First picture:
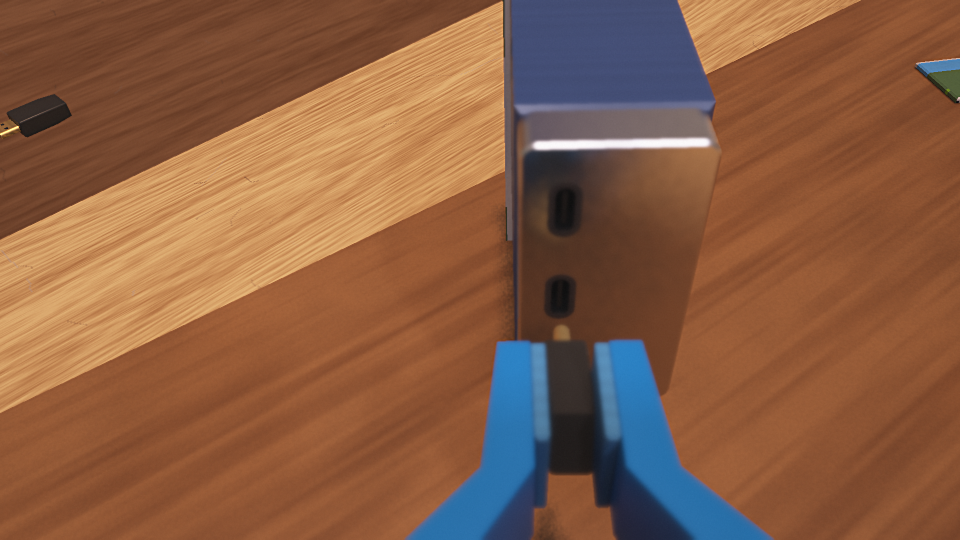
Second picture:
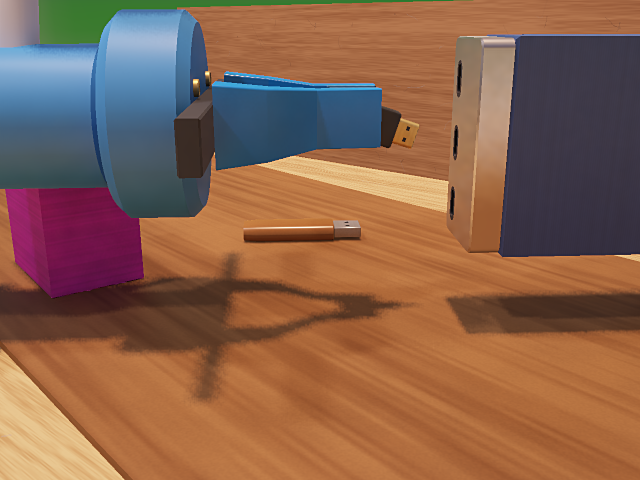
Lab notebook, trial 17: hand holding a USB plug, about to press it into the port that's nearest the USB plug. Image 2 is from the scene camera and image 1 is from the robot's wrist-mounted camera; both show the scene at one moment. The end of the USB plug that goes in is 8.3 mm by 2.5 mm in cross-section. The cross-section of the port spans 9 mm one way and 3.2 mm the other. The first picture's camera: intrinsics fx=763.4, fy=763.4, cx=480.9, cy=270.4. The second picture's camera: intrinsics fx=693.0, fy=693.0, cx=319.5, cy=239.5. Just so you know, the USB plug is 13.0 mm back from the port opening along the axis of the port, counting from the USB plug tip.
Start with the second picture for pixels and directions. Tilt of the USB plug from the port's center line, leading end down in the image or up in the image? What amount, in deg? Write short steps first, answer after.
Leading end at (415,136)
10 mm back along its center line: (385,127)
If it were straight, that would be at (383,137)
The difference has a component of 9.8 px up in the image
At about 3.2 px/mm, that's 9.8 / 3.2 = 3.1 mm
Its tail end leans asin(3.1 / 10) = 18° that way, so its leading end points down in the image
Answer: 18° down
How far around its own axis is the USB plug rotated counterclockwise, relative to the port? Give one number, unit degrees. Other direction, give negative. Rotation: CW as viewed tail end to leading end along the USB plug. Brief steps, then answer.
Across its leading end, its midline runs from (410,149) to (419,124)
Matched to the port, that would run from (410,149) to (419,124)
So it's rolled about 0°
Answer: 0
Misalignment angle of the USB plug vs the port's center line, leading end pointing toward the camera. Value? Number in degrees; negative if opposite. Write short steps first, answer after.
Leading end at (415,136)
10 mm back along its center line: (385,127)
If it were straight, that would be at (383,137)
The difference has a component of 0.2 px toward the camera
At about 0.47 px/mm, that's 0.2 / 0.47 = 0.4 mm
Its tail end leans asin(0.4 / 10) = 2° that way, so its leading end points away from the camera
Answer: -2
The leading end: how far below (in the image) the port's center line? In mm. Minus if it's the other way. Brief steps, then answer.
Leading end at (415,136), port at (455,142)
Gap along the axis ≈ 13.0 mm
Pushed straight in, it lands at (455,136)
Its miss has a component of 6.3 px up in the image
Scale that way ≈ 3.17 px/mm
Offset = 6.3 / 3.17 = 2.0 mm
Answer: -2.0
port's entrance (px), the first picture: (559,297)
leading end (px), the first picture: (560,346)
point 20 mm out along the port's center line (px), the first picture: (567,388)
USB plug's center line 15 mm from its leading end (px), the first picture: (566,401)
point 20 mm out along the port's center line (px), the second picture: (393,143)
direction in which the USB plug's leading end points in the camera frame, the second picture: [0.95, 0.28, 0.13]
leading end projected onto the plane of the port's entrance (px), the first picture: (556,289)
